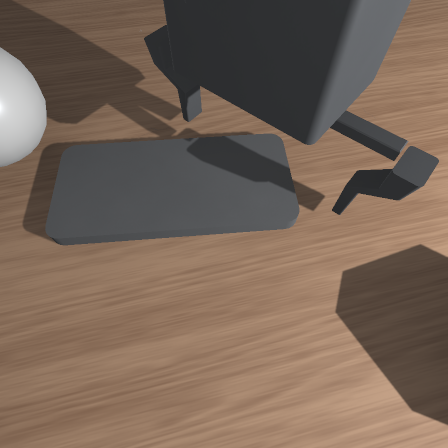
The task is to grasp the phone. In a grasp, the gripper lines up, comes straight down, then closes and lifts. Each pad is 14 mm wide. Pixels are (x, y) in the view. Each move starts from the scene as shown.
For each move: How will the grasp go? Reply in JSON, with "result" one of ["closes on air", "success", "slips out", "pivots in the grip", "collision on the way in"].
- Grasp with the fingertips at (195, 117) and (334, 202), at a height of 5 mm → {"result": "slips out"}
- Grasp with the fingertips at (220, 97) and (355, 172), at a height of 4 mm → {"result": "closes on air"}
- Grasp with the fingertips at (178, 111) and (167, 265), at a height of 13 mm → {"result": "closes on air"}
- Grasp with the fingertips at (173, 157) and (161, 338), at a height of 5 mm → {"result": "collision on the way in"}
